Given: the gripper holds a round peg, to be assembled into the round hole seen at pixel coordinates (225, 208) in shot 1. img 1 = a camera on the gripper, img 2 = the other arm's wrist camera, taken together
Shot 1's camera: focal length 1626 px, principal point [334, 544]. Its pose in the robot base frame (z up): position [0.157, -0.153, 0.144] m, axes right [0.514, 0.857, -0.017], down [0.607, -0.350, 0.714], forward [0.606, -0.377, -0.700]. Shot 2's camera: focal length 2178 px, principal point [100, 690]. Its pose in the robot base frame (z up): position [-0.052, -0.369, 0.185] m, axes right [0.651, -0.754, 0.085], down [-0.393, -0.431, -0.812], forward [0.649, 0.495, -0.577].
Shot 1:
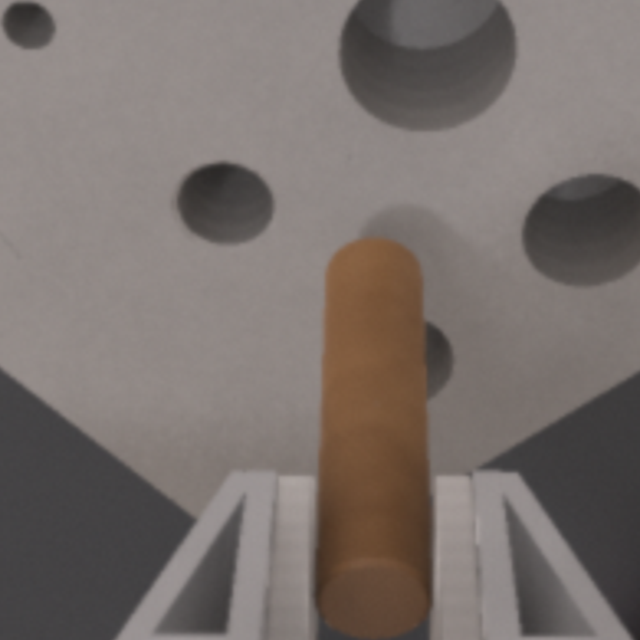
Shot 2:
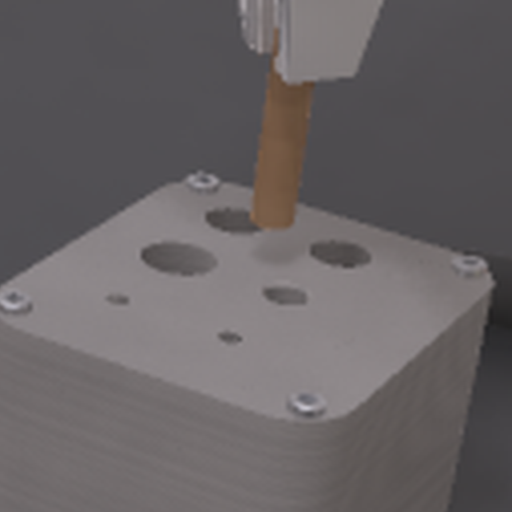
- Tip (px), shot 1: [373, 275]
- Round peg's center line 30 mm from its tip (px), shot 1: [373, 579]
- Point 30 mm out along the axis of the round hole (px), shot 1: [194, 485]
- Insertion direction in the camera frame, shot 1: [0.02, -0.71, 0.70]
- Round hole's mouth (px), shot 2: [287, 293]
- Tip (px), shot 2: [271, 221]
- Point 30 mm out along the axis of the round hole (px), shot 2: [314, 105]
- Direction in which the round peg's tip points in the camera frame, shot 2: [-0.09, 0.81, 0.58]
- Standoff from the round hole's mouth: 7 mm
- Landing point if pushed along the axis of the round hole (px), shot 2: [266, 263]
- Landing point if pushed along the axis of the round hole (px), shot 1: [373, 219]
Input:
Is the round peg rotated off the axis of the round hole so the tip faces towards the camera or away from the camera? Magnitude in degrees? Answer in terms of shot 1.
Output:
0.0°
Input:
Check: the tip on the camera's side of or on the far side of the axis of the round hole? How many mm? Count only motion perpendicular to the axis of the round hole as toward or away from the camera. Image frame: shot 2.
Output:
Far side, 10 mm
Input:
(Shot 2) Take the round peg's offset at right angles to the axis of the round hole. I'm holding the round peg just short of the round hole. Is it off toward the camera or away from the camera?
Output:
It's off away from the camera.
